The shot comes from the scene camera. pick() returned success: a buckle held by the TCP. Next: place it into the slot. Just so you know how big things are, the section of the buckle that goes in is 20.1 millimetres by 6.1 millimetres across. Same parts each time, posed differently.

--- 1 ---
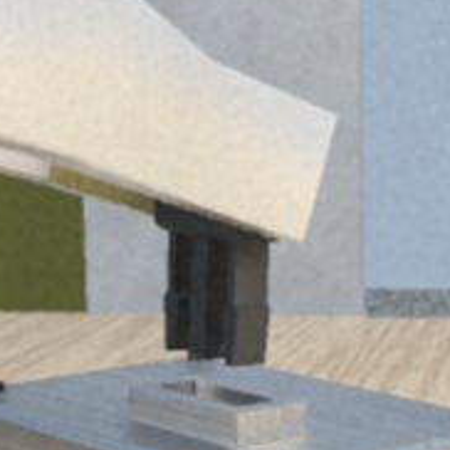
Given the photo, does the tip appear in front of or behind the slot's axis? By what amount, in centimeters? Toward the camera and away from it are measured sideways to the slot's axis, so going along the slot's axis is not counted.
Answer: In front, 0.20 cm
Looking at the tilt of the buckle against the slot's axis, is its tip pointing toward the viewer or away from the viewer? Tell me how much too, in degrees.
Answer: Toward, 2.0°

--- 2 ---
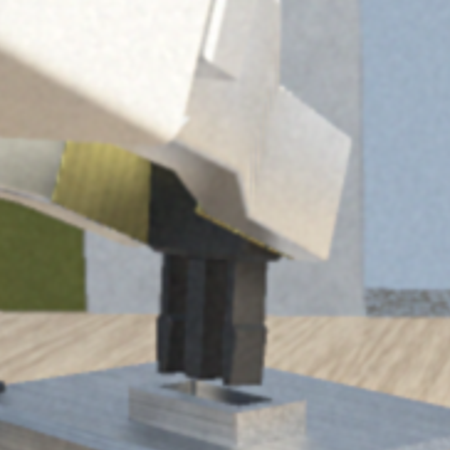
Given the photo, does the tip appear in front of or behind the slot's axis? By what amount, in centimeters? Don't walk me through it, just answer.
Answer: In front, 0.23 cm
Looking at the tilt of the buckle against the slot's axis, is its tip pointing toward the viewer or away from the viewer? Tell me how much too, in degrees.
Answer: Toward, 4.7°

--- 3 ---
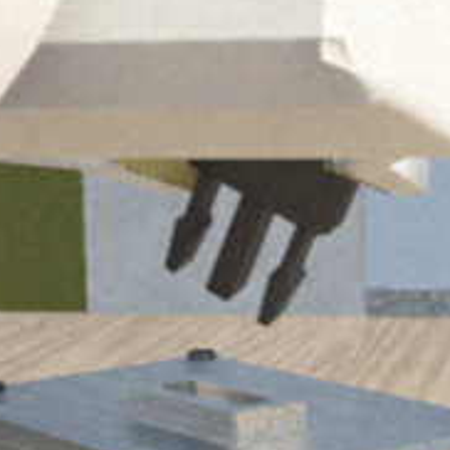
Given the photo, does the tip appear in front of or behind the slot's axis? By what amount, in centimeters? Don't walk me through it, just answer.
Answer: Behind, 0.10 cm
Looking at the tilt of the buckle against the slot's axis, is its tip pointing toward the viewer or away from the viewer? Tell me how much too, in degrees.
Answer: Away, 27.3°

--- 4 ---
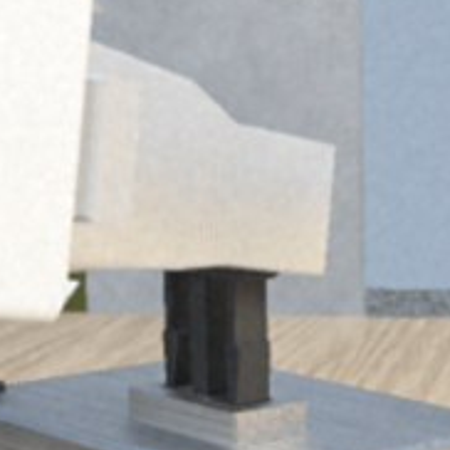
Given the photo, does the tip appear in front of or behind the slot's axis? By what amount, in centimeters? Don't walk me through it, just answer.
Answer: In front, 0.03 cm
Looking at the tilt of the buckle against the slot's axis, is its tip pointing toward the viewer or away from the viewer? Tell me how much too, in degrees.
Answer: 0.0°

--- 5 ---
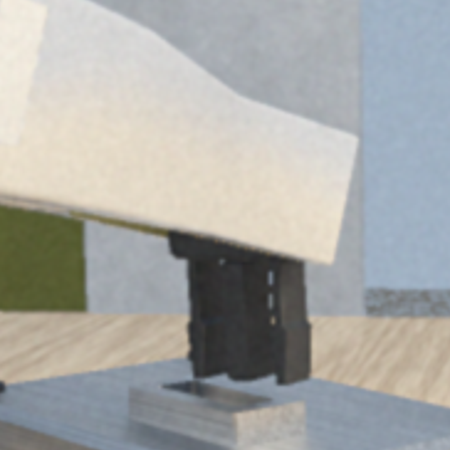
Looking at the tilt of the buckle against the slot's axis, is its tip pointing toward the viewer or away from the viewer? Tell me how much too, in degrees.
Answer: Toward, 2.2°

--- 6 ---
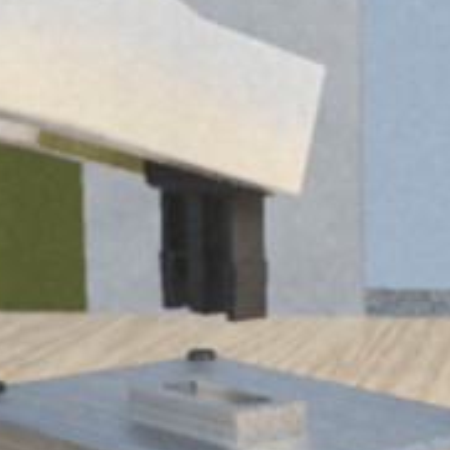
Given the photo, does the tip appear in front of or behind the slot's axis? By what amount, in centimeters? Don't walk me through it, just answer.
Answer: 0.00 cm
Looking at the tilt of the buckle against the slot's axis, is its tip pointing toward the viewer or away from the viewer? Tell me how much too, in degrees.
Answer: 0.0°

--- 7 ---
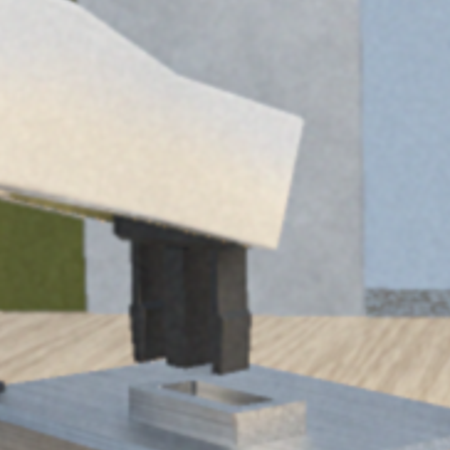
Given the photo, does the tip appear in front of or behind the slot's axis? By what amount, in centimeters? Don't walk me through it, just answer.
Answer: In front, 0.35 cm
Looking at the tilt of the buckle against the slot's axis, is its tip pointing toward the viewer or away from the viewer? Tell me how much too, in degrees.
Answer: 0.0°

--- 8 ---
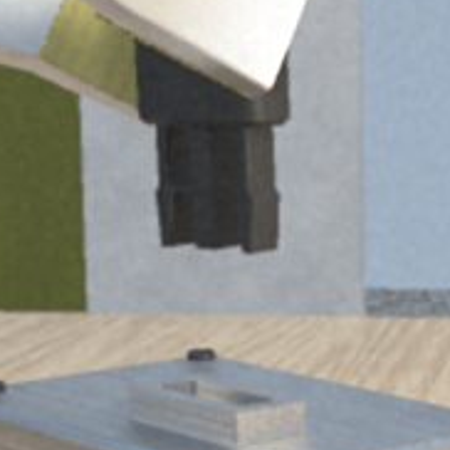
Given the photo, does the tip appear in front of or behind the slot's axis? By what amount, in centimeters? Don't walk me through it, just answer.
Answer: In front, 0.16 cm
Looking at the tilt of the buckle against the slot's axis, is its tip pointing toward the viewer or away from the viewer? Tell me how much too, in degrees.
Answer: Away, 0.3°
